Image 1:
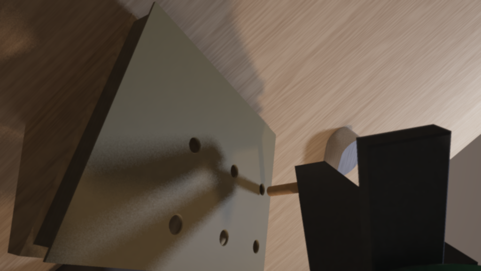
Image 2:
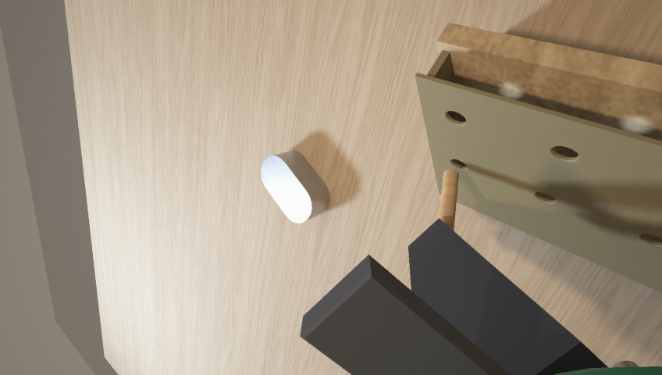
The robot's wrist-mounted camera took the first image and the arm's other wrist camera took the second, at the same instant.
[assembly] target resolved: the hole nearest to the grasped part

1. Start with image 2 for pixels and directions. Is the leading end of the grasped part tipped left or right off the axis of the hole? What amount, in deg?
21° left

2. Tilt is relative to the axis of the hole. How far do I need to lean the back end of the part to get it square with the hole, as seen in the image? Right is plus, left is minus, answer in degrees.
-21°

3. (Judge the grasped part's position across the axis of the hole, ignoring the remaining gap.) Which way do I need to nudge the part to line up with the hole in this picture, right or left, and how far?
Right, 1.1 mm

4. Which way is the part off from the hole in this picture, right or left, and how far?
Left, 1.1 mm

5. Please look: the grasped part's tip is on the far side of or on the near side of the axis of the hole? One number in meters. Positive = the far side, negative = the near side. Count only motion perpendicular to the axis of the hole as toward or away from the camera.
-0.0010
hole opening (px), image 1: [262, 189]
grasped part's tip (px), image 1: [270, 191]
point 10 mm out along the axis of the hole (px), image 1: [275, 189]
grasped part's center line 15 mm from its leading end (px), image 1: [285, 189]
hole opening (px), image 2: [459, 164]
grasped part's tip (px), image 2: [451, 173]
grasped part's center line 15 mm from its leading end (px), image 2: [448, 203]
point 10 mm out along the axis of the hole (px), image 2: [449, 182]
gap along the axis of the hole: 0.0061 m
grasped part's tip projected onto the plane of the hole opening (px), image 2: [457, 162]
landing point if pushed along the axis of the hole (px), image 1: [262, 191]
